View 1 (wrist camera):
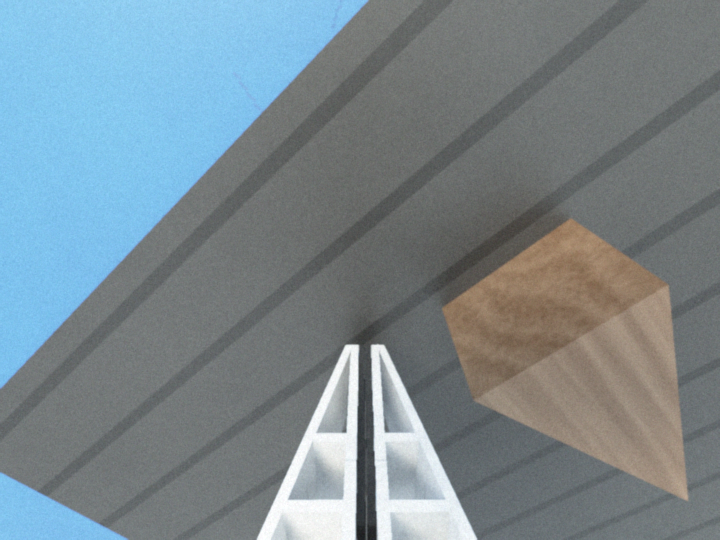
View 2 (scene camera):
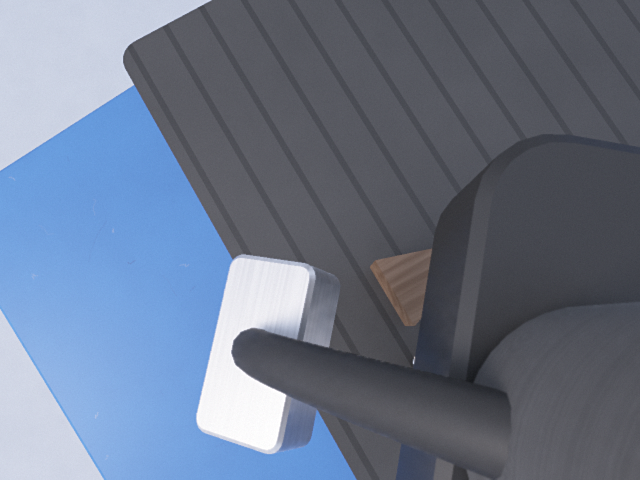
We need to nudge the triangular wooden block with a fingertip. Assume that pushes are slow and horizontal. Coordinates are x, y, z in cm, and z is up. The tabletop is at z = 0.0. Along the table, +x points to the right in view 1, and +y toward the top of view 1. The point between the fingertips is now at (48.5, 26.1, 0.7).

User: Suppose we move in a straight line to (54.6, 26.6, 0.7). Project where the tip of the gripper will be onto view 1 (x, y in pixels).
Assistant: (616, 352)

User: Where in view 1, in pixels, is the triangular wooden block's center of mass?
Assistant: (570, 352)

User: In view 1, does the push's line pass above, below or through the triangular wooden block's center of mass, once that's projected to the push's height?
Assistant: Below it

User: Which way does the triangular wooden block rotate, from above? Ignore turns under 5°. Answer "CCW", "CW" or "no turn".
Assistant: CCW
